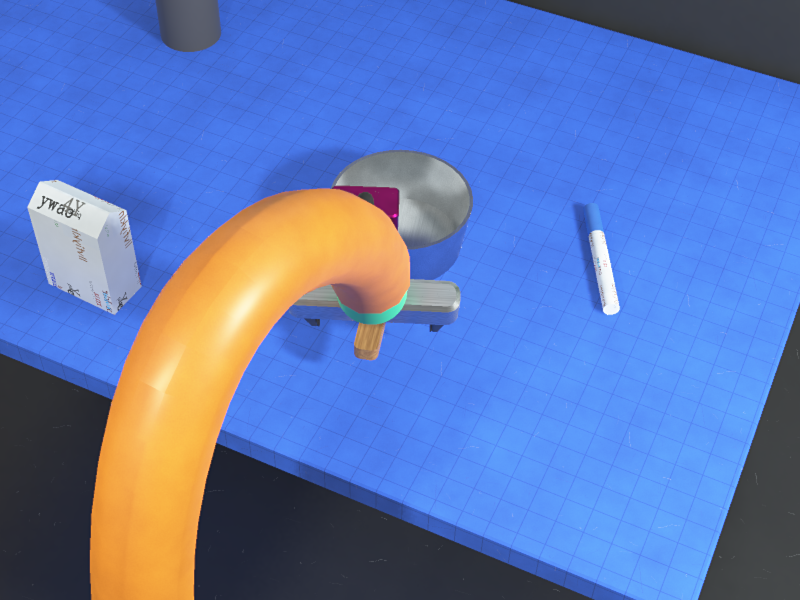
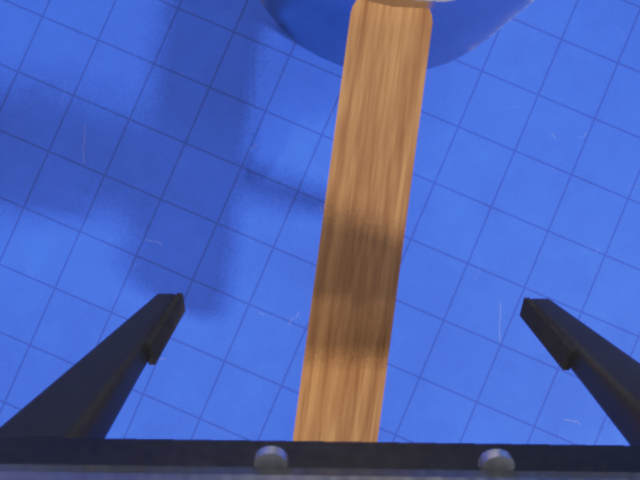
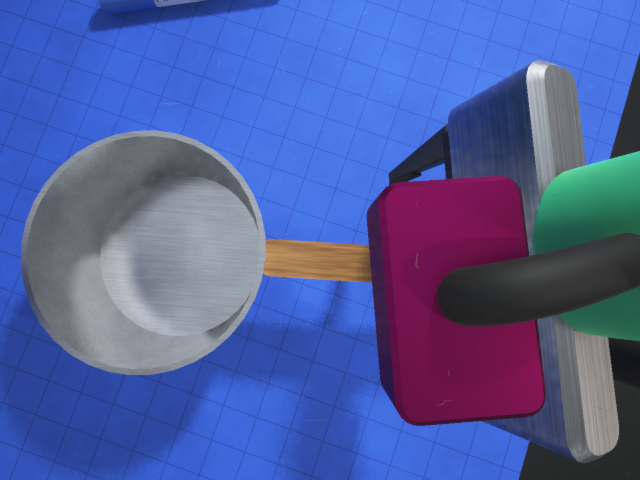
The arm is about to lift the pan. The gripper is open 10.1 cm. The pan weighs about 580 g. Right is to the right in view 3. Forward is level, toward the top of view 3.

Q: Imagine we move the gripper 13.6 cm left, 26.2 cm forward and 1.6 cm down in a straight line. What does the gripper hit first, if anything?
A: The pan
